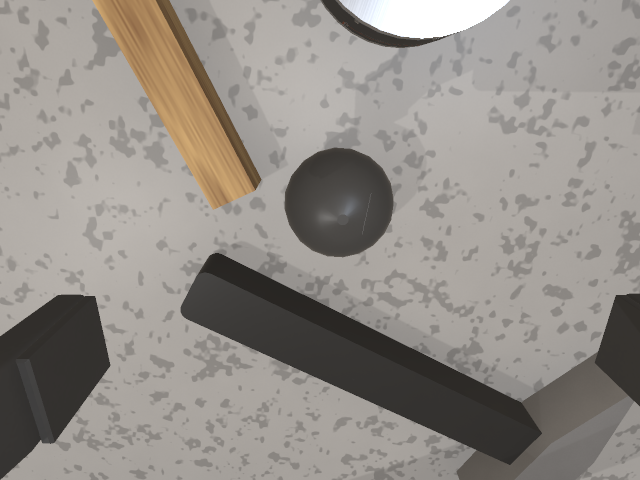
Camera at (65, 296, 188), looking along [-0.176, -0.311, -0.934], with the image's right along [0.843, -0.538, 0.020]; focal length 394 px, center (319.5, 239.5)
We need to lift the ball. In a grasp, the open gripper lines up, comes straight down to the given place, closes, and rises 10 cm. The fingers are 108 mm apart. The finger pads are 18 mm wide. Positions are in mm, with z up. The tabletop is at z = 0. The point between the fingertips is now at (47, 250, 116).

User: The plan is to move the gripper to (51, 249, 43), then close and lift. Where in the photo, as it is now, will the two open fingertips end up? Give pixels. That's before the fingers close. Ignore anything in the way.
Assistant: (206, 219) and (486, 220)

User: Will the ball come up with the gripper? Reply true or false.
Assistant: false

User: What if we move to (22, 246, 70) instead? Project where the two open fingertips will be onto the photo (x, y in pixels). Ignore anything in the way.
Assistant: (125, 298) and (445, 297)

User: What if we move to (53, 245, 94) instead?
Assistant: (175, 286) and (574, 285)
